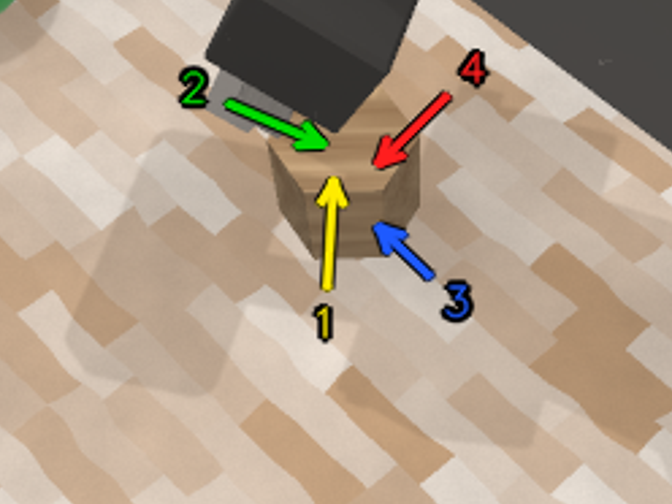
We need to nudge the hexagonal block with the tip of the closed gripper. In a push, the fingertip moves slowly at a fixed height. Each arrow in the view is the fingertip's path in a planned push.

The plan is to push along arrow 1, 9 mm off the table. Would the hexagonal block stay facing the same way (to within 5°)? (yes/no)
no
